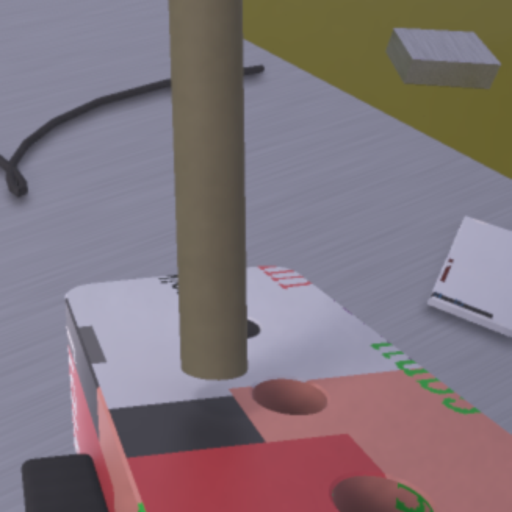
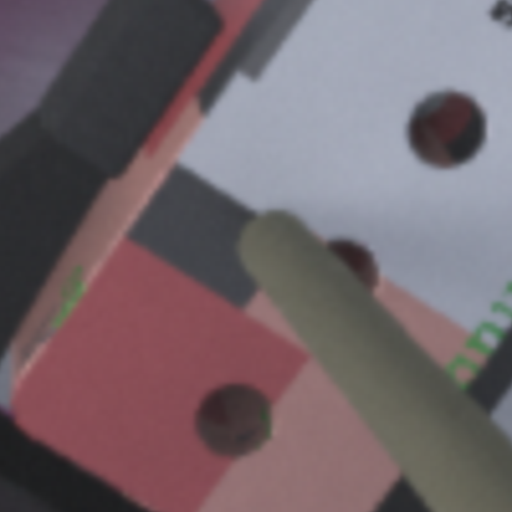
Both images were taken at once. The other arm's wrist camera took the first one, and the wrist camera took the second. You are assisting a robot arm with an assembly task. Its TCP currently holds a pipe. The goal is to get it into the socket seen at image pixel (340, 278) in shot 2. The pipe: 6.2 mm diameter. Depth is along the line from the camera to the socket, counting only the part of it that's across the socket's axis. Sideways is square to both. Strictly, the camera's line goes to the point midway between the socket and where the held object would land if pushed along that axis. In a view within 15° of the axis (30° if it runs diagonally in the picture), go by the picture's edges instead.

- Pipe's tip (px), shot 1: [213, 367]
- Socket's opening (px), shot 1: [289, 394]
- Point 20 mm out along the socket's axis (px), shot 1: [298, 198]
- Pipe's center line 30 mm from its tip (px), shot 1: [206, 47]
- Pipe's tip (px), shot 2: [275, 245]
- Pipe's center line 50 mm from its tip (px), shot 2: [436, 434]
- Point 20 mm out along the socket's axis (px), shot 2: [378, 366]
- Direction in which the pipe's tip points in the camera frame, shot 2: [-0.14, -0.15, 0.98]
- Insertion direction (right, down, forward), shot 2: [-0.06, -0.24, 0.97]
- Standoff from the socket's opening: 3.8 mm
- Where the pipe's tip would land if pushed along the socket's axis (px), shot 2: [270, 231]
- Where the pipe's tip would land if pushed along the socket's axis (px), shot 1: [213, 401]
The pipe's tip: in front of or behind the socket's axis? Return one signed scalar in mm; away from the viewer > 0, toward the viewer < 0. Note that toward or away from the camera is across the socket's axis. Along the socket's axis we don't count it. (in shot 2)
-6.2
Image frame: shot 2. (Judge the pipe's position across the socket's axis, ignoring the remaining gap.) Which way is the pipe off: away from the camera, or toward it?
toward
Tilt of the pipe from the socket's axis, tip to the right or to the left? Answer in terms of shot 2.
Left
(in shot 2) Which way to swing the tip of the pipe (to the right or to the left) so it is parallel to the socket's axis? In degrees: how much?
Right, 6°
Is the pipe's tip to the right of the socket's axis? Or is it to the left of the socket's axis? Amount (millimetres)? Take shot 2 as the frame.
Left, 4.1 mm
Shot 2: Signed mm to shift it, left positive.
-4.1 mm
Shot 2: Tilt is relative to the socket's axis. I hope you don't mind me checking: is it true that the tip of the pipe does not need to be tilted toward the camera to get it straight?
No
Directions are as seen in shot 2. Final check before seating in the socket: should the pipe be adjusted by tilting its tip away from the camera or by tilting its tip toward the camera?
It should be adjusted by tilting its tip 3° toward the camera.
